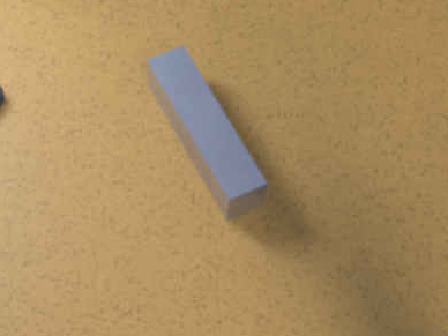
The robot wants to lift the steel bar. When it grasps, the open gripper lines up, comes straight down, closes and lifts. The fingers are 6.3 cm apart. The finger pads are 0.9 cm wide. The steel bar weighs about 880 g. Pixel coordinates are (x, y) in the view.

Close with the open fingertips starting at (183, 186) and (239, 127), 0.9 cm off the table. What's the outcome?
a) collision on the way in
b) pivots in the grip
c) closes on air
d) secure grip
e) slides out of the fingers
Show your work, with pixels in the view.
Way in: clear.
The fingers overlap it by 2.1 cm from their tips.
Width at the pads: 3.6 cm
Once gripped, the pads press on it about 25° from head-on.
Weight: about 880 g
Center of mass: (204, 131), 1.6 cm horizontally from the middle of where it's gripped
That's more twist than the pads can resist.
Answer: b
